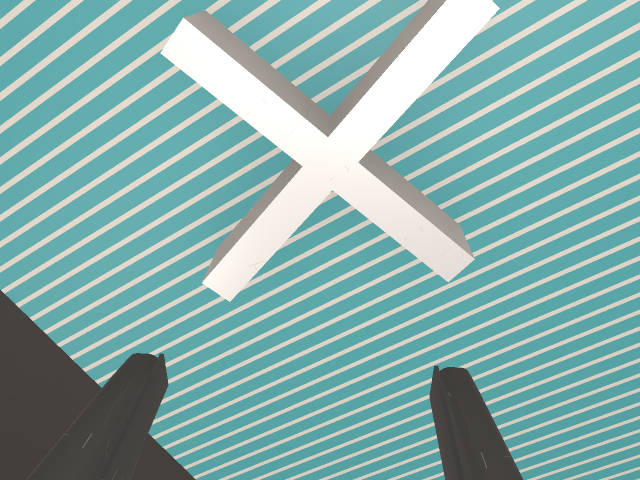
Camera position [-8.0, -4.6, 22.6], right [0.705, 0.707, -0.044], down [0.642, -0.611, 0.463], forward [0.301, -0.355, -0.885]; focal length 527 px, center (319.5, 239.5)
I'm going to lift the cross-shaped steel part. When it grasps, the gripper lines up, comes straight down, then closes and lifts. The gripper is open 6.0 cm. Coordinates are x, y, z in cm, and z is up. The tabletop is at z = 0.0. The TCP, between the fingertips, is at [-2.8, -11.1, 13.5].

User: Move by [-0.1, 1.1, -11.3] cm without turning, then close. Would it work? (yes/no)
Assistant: yes
